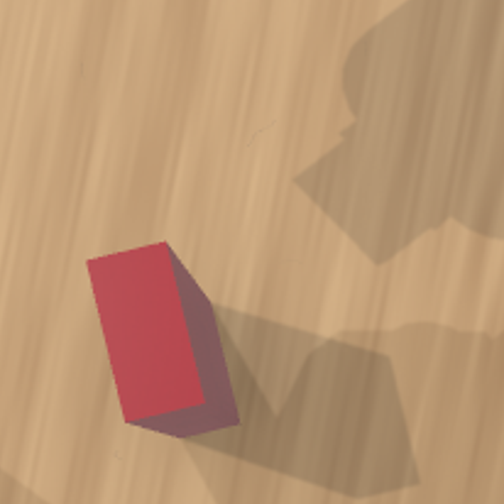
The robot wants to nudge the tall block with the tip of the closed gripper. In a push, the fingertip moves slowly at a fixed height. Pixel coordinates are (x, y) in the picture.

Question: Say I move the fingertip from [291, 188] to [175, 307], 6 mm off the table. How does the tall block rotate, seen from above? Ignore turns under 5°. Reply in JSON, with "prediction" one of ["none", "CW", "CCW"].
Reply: {"prediction": "CCW"}
